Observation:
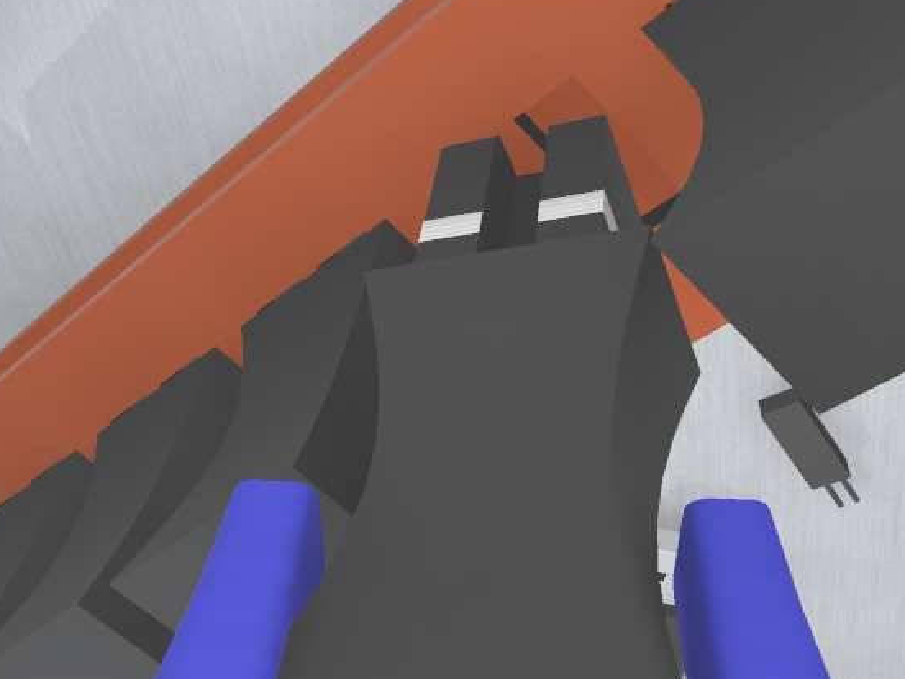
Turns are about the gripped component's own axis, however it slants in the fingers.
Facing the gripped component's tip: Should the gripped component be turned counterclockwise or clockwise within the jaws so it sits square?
Counterclockwise
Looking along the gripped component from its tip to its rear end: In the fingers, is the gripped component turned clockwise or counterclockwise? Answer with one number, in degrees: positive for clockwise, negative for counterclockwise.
+19.7
